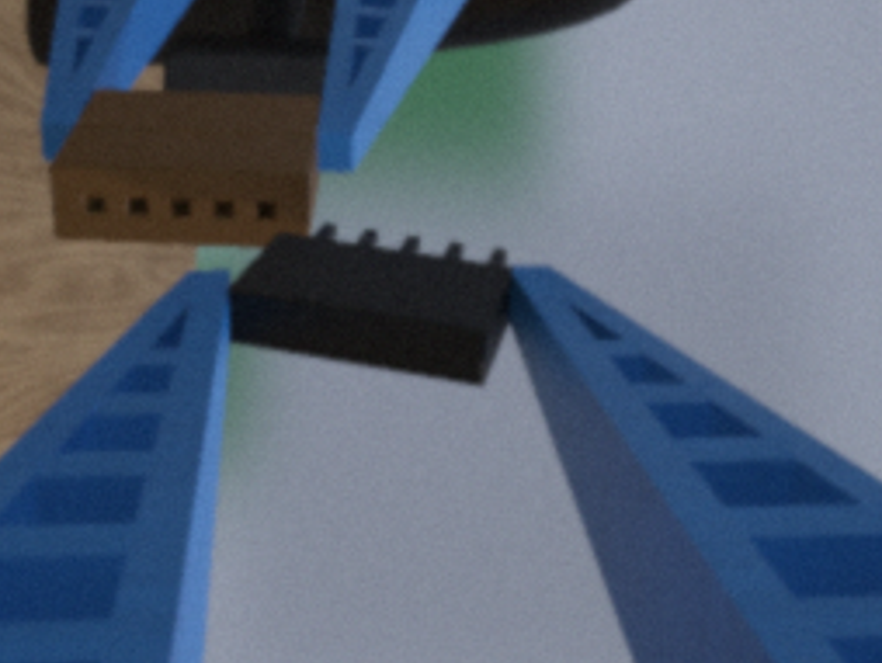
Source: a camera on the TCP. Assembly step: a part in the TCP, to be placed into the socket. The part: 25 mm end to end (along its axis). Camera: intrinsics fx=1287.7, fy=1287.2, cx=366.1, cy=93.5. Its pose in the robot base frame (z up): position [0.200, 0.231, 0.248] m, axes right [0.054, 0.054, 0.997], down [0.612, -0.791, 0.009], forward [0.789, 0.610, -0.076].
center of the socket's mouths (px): x=179, y=208
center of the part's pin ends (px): x=413, y=241
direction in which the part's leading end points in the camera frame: [0.27, -0.27, 0.92]
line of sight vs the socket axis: 30°
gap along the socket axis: 3.1 mm
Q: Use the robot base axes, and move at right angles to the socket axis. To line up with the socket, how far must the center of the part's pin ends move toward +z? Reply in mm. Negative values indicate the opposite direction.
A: -27.6
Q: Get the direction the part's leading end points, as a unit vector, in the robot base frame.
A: [0.58, 0.79, 0.20]
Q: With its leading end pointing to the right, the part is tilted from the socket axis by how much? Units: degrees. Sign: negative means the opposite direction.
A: 15
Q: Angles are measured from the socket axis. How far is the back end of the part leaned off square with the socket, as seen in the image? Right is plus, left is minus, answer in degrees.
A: -15°
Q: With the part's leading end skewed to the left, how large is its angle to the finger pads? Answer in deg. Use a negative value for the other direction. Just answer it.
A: -20
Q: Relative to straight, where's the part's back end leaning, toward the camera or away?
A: It's leaning toward the camera.
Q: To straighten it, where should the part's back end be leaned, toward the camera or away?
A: It should be leaned away from the camera.
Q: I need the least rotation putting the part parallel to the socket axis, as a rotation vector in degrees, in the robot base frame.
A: [-12, 7, 7]
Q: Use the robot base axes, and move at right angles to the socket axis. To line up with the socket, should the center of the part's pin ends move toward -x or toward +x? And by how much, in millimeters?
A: 2.9 mm -x
